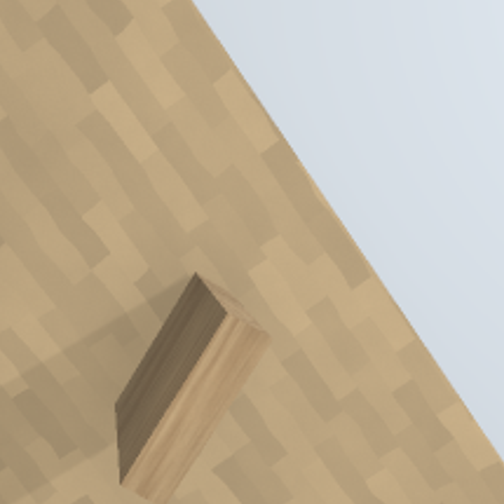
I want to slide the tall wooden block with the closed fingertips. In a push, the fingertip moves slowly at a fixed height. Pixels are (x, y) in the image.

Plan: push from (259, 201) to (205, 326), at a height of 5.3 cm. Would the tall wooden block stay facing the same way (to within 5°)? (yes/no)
yes
